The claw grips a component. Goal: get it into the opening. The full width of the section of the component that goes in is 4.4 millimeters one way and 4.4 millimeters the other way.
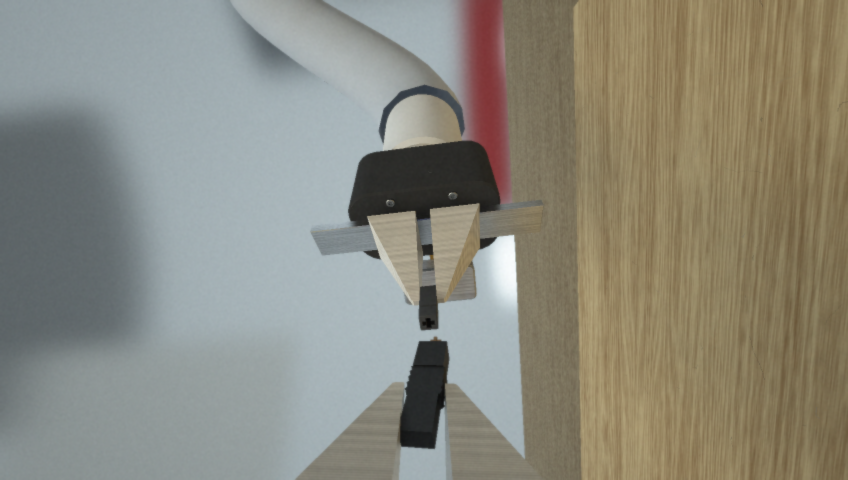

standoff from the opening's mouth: 10.9 mm

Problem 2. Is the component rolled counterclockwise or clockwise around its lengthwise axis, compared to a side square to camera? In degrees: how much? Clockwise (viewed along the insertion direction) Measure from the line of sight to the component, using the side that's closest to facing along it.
Hard to tell from this view: probably between 1° counterclockwise and 29° counterclockwise. I'd look again from closer, or from another side.
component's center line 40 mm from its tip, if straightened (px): (437, 437)
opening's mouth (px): (428, 323)

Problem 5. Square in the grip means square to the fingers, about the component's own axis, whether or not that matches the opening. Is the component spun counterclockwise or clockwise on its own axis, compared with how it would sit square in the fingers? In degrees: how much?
Unclear from this view: somewhere between 16° clockwise and 13° counterclockwise. A closer look or another angle would help.
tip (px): (436, 340)
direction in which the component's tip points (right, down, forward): [0.17, -0.40, 0.90]
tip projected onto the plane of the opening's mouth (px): (435, 322)

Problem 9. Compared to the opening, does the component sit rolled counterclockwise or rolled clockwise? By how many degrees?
Hard to tell from this view: somewhere between 20° clockwise and 8° counterclockwise. I'd look again from closer, or from another side.

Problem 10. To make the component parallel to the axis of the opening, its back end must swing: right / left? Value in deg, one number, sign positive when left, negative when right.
-9

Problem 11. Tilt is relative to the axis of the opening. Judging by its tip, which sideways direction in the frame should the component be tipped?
Left
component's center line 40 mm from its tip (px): (417, 433)
